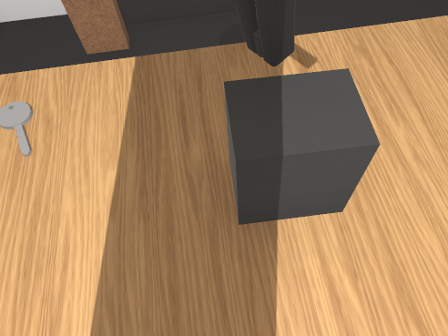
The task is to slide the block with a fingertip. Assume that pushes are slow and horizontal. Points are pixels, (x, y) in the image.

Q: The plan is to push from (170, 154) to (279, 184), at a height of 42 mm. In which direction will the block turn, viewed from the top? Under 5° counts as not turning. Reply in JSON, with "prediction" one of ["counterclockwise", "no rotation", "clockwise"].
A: {"prediction": "counterclockwise"}

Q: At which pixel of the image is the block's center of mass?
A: (289, 153)

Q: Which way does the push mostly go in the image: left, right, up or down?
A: right
